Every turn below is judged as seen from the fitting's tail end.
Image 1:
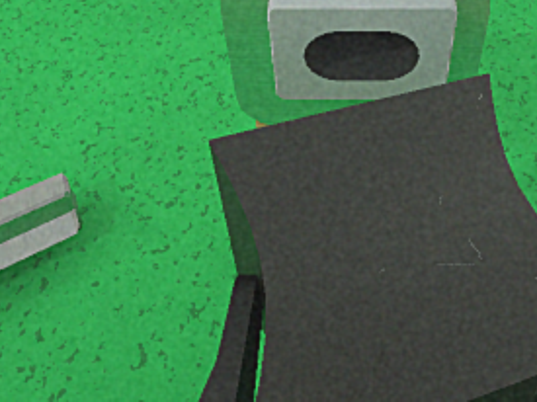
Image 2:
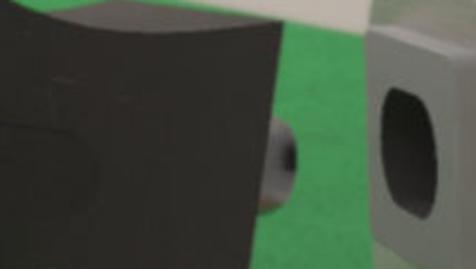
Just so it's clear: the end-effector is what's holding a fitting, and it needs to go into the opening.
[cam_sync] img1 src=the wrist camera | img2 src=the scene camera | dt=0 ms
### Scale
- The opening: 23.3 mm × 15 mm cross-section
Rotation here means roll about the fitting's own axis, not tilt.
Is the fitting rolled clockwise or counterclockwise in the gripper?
counterclockwise
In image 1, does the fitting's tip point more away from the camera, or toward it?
away
